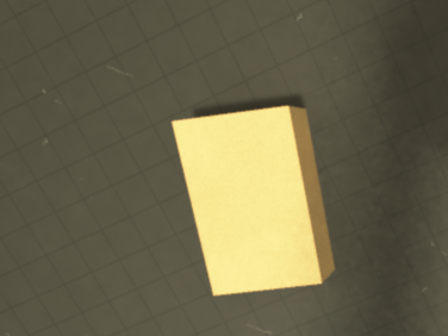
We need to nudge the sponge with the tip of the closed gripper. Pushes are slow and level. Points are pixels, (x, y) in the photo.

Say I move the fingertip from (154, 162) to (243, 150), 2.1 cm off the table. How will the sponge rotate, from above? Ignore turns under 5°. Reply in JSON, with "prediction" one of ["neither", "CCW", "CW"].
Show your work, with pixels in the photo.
In the photo, it goes mostly right.
The center of mass is at (260, 201). Projected to the push's height, it's at (255, 202).
The push's line passes above the center of mass.
Pushing right, above the center of mass, turns it clockwise.
Answer: {"prediction": "CW"}
